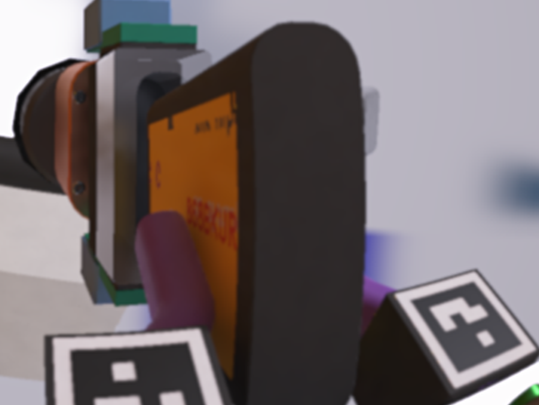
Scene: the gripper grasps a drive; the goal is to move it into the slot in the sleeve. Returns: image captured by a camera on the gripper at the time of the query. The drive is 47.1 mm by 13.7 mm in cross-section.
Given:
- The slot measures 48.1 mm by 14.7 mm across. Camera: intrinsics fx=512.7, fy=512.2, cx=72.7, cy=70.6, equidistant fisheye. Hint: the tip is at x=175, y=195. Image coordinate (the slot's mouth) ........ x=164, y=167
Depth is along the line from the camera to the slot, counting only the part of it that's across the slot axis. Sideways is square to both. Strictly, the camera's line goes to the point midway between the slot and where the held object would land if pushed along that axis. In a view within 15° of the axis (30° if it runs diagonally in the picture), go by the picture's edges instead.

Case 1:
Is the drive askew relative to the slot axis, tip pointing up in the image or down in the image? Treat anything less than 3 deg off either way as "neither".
neither

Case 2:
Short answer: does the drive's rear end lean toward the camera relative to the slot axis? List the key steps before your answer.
If it were straight, the drive would be seen about 21° from end-on
It's seen about 13° from end-on
Its rear end leans 21 - 13 = 8° toward the camera, so its tip points away from the camera
Answer: yes

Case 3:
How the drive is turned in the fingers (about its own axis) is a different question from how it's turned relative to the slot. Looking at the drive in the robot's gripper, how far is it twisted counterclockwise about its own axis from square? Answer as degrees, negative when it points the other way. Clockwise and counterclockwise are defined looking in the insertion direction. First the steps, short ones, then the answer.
Across its tip, its midline runs from x=173, y=97 to x=175, y=291
Square in the fingers, that would run from x=173, y=97 to x=175, y=291
So it's rolled about 0°
Answer: 0

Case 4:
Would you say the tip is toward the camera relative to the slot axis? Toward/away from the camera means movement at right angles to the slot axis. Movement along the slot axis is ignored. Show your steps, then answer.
Tip at x=175, y=195, slot at x=164, y=167
Gap along the axis ≈ 7.3 mm
Pushed straight in, it lands at x=166, y=191
Its miss has a component of 9.7 px away from the camera
Scale that way ≈ 3.76 px/mm
Offset = 9.7 / 3.76 = 2.6 mm
Answer: no

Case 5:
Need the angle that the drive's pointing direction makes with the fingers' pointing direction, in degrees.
33

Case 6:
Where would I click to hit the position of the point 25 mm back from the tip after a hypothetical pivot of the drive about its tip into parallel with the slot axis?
x=217, y=213

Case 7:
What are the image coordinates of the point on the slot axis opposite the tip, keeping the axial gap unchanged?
x=174, y=170
